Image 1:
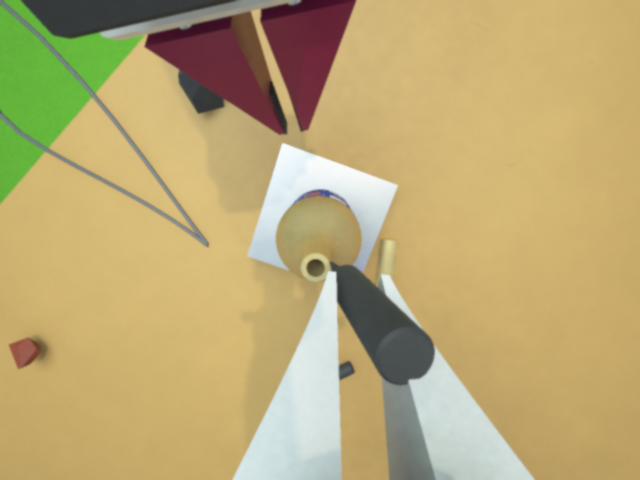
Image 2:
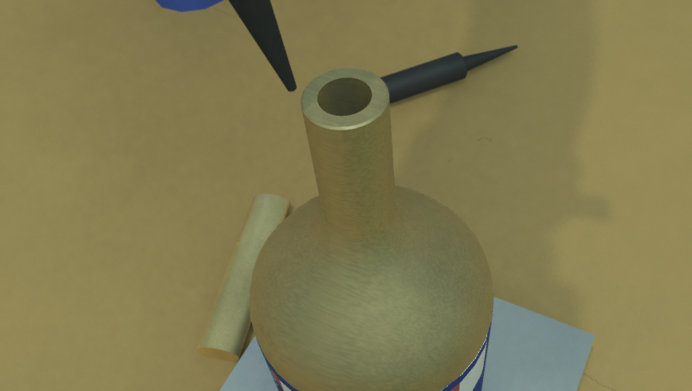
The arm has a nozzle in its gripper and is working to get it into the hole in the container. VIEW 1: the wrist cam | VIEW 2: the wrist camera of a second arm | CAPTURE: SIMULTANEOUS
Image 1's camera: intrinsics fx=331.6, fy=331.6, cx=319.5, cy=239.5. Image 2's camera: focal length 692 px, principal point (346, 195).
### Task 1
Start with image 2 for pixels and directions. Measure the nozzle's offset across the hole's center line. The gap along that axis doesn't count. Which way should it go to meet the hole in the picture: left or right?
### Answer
Right
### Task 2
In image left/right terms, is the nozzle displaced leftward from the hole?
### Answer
Yes
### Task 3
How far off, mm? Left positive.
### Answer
9.2 mm
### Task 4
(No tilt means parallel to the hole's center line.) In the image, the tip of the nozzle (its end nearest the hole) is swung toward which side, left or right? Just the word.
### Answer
right
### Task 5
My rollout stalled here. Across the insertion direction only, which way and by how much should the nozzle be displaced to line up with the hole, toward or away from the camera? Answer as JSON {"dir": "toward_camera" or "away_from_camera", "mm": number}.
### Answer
{"dir": "away_from_camera", "mm": 2.4}
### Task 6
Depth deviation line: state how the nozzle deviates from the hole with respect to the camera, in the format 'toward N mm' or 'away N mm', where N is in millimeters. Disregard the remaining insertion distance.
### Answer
toward 2.4 mm
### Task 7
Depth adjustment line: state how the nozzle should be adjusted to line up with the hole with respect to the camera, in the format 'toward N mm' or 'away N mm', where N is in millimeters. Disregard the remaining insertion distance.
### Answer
away 2.4 mm
